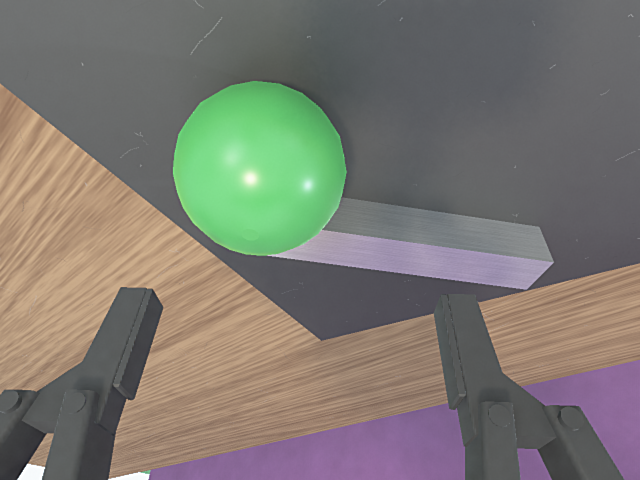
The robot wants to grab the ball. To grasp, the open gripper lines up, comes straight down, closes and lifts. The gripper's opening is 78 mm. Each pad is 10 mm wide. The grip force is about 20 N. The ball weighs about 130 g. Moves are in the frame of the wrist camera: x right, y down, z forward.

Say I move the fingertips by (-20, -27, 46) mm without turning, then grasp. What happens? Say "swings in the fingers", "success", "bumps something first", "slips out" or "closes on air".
slips out

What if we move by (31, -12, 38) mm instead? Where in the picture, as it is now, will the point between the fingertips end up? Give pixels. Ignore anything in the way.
(386, 254)

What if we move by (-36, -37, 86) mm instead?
(231, 198)

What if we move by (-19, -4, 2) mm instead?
(229, 285)

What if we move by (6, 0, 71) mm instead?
(318, 277)
